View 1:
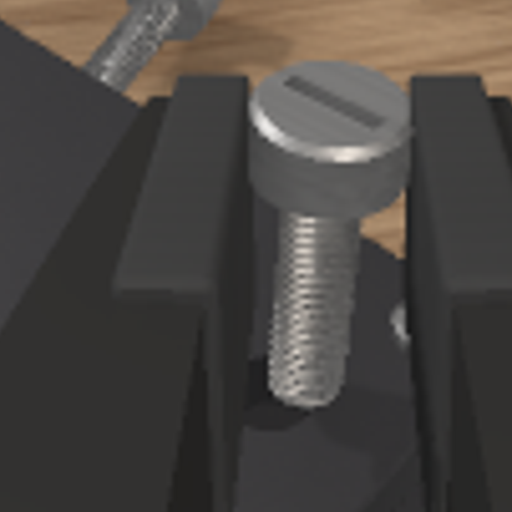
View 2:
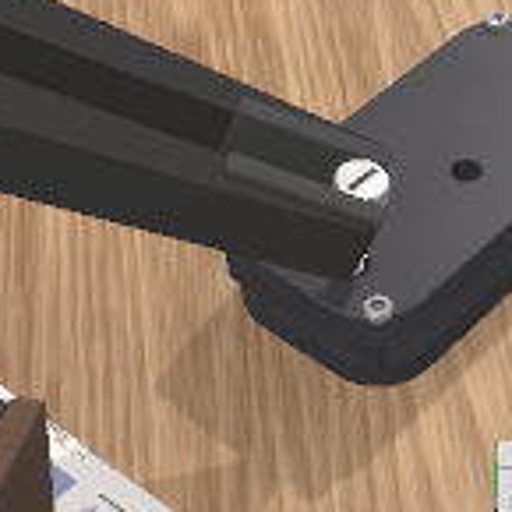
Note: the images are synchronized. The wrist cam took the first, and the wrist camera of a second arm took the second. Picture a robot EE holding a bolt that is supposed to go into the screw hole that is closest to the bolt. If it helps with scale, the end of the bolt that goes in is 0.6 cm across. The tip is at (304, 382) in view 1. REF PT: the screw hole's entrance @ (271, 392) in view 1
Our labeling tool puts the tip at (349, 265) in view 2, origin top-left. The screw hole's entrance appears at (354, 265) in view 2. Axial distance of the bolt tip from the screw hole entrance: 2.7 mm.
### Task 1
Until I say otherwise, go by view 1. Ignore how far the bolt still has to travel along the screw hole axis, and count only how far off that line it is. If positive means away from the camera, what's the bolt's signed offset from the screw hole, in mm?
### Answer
-0.8 mm
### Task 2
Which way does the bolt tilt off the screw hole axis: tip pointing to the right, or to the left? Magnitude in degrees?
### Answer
5° left
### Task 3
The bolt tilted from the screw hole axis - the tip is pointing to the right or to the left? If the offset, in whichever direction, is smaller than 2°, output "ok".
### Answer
Left
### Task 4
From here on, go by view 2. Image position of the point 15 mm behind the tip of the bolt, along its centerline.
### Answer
(356, 220)
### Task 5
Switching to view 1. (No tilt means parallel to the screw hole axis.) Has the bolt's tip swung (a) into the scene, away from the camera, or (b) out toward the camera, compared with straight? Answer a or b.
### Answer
b
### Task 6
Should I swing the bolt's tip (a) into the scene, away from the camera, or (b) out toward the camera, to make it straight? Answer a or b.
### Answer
a
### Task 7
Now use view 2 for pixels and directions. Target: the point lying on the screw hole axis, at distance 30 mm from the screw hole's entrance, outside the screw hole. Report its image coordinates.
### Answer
(344, 162)
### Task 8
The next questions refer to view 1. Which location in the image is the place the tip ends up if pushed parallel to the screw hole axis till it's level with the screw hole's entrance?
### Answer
(305, 399)
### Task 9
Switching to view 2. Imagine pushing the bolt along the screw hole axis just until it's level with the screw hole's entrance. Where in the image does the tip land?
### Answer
(350, 274)
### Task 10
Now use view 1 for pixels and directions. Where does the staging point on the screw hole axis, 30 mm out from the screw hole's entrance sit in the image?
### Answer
(257, 149)
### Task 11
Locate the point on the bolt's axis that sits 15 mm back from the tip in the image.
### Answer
(319, 244)
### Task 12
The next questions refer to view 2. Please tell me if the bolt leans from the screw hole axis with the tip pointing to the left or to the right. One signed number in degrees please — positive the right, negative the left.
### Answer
-9
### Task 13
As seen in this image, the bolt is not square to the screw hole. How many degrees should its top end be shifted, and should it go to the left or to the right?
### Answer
9 degrees, to the left
